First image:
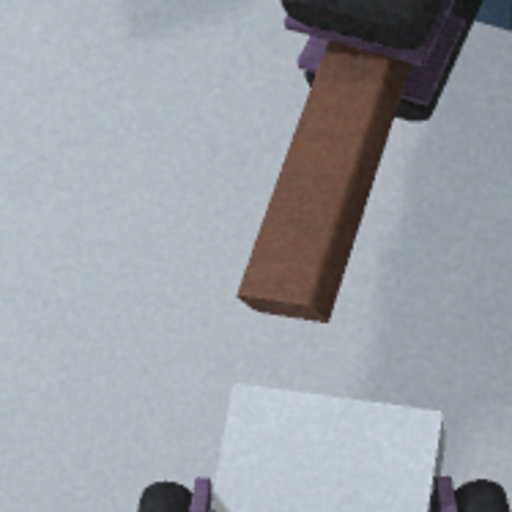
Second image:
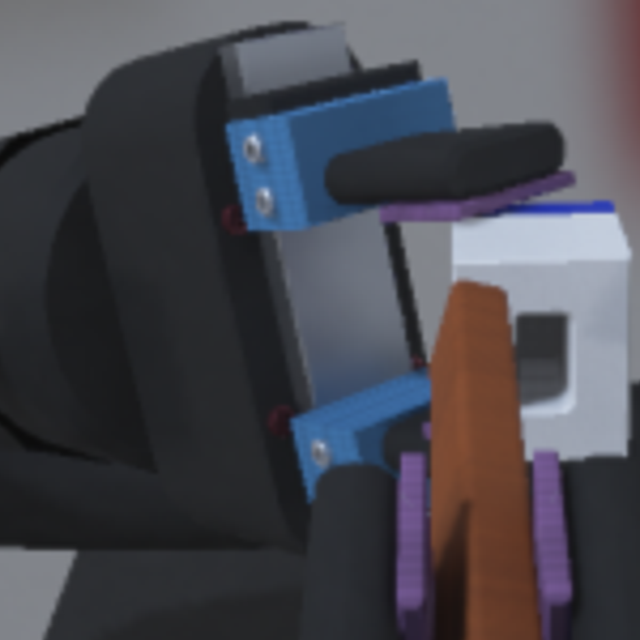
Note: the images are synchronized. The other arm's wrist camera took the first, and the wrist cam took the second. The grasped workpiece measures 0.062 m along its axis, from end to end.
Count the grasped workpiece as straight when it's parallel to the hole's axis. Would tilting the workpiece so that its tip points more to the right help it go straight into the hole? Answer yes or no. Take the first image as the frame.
yes

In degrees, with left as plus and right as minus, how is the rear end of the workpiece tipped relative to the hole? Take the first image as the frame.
-7°

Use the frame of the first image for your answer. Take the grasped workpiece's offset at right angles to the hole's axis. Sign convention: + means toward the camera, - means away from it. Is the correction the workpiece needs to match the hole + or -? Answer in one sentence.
The correction is -.

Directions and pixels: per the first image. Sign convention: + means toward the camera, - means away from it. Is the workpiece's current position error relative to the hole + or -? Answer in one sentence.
The error is +.

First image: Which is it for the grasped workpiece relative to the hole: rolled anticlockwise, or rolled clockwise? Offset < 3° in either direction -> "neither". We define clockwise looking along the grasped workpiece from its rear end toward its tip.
clockwise

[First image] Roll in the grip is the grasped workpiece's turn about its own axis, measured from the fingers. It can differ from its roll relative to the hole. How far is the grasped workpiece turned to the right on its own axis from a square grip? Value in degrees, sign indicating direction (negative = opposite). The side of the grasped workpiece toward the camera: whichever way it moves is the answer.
-16
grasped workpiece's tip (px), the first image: (282, 309)
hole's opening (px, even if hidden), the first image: (346, 413)
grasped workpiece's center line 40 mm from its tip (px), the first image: (363, 70)
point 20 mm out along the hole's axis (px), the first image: (368, 281)
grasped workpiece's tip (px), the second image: (468, 330)
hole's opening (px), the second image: (543, 363)
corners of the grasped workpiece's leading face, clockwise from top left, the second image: (454, 276), (510, 289), (481, 380), (427, 369)
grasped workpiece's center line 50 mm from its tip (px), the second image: (484, 621)
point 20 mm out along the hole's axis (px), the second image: (553, 435)
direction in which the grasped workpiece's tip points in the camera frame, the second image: [-0.03, -0.51, 0.86]
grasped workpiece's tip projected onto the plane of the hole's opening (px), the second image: (467, 294)
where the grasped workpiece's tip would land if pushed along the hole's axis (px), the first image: (267, 389)

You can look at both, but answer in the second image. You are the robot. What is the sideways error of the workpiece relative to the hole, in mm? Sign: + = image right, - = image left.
-9 mm

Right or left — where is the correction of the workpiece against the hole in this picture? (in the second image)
Right
